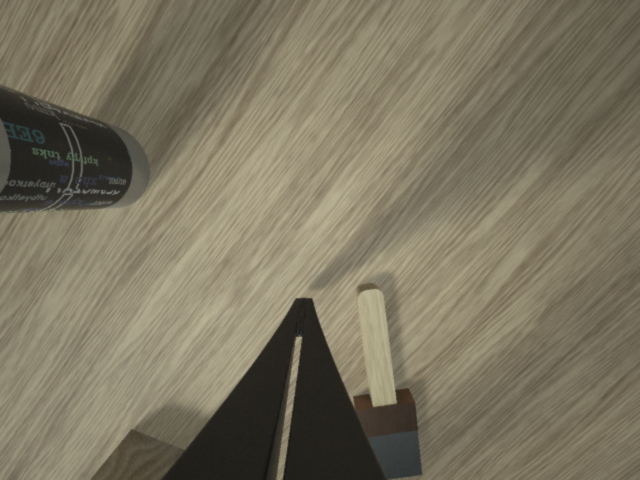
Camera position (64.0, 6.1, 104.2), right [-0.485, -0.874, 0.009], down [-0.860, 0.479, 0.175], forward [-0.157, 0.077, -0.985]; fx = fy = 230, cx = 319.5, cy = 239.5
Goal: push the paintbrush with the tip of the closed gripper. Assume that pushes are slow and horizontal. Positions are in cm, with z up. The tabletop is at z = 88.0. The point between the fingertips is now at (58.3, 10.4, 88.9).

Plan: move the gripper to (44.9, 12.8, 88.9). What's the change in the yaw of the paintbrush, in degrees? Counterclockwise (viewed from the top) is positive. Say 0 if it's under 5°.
0
